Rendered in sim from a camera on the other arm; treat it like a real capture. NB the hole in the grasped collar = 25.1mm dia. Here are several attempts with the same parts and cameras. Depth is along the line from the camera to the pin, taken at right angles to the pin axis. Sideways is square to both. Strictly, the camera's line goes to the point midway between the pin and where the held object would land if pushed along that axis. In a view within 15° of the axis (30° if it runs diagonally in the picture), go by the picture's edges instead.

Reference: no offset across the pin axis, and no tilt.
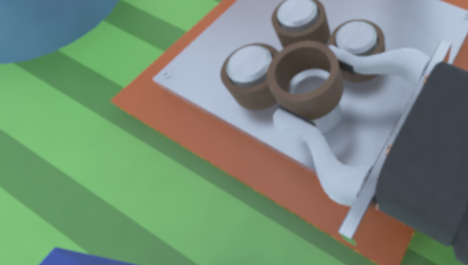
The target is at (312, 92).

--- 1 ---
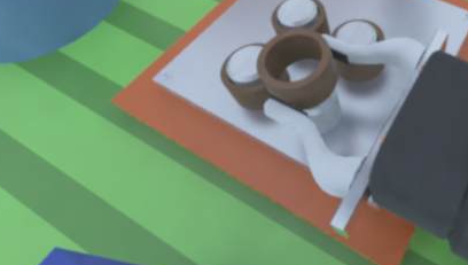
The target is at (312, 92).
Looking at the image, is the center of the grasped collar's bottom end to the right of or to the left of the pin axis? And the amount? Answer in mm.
left, 1 mm

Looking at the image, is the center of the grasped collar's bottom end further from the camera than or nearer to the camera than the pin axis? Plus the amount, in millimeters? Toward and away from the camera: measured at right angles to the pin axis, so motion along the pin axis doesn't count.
further, 2 mm

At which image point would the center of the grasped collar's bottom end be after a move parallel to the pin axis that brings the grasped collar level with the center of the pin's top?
(308, 90)

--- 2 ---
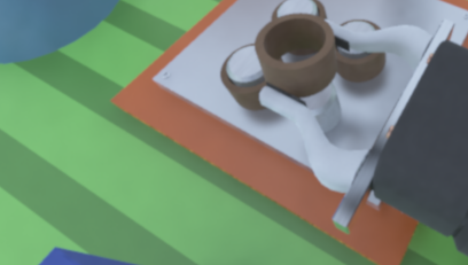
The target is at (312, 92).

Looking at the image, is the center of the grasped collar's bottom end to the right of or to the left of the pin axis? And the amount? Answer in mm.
0 mm

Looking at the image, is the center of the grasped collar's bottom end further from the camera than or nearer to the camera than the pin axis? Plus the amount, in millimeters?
further, 1 mm

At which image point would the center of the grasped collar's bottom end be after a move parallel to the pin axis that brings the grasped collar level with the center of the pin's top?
(310, 92)

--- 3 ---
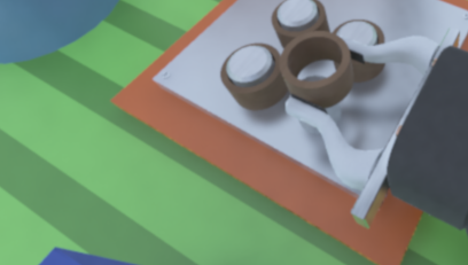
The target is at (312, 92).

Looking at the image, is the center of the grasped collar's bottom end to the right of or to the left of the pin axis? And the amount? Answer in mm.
right, 6 mm

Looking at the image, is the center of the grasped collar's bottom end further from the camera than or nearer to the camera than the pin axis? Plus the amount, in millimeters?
further, 3 mm

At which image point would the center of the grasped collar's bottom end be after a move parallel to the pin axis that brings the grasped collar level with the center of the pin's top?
(323, 83)

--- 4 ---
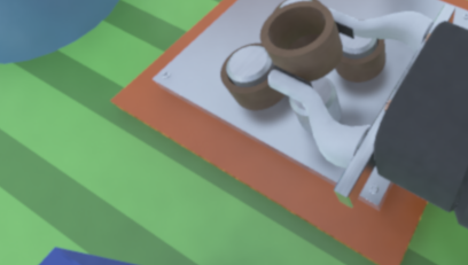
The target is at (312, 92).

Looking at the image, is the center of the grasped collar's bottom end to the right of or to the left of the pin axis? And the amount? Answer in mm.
right, 5 mm

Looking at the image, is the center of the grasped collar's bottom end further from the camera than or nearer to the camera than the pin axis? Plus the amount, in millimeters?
further, 8 mm

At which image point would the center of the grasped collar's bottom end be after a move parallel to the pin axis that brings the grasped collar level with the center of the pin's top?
(317, 76)

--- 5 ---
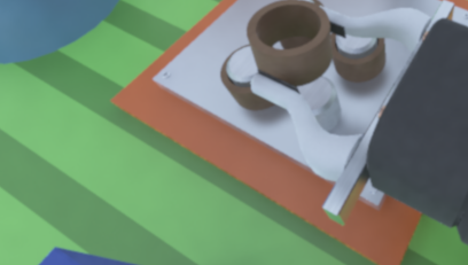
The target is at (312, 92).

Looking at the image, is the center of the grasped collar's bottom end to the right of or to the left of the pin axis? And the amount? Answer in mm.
left, 1 mm

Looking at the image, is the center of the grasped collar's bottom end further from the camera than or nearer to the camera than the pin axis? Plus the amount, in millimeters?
further, 2 mm

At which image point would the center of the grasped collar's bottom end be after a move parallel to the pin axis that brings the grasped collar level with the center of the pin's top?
(308, 90)

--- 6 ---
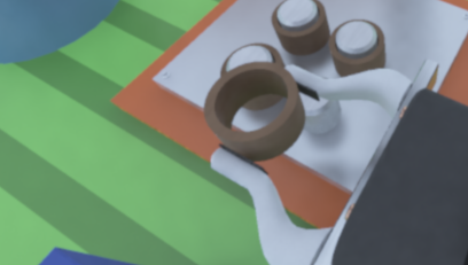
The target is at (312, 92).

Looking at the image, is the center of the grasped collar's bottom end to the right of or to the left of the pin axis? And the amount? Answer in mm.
left, 23 mm

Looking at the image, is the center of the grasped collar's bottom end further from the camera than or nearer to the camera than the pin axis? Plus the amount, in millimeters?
nearer, 17 mm

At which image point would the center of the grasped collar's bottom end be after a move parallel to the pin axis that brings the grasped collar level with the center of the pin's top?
(280, 145)

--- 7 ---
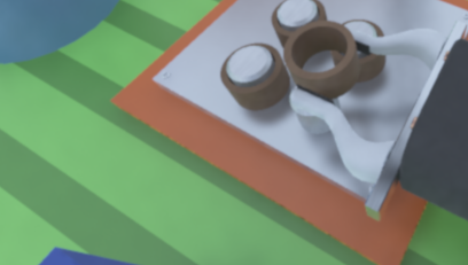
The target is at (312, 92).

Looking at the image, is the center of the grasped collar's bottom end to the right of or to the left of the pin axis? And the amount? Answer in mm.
right, 10 mm

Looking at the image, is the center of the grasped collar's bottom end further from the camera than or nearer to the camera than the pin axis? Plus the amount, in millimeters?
further, 3 mm

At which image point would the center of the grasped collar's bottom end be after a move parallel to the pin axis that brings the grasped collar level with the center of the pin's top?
(330, 81)
